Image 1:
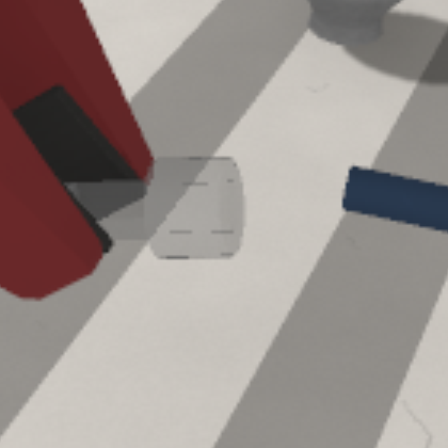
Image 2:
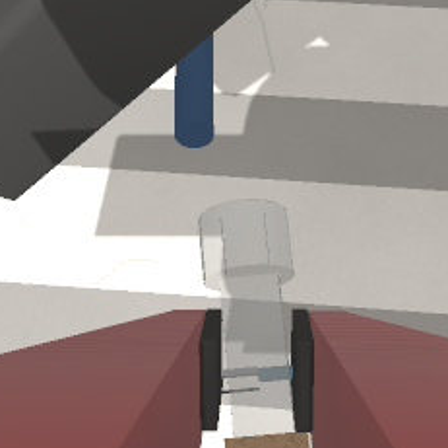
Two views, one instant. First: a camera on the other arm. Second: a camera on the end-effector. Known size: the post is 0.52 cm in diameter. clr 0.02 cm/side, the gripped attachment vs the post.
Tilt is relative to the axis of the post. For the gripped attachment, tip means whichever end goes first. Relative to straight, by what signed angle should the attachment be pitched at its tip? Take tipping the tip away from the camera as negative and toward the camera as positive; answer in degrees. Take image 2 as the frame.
-14.2°
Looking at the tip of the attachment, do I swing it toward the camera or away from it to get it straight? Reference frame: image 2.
Away
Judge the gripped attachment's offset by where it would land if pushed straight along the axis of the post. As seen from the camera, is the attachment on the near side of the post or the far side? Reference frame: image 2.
far
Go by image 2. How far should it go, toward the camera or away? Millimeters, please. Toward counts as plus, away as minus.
+1 mm
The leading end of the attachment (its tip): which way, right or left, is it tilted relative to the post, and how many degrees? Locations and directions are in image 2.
Left, 4.5°
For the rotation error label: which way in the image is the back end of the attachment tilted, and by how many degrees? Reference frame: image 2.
Right, 4.5°
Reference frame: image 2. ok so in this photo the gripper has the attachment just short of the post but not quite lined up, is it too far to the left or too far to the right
too far to the right
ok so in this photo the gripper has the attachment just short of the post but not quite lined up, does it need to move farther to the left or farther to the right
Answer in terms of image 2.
farther to the left
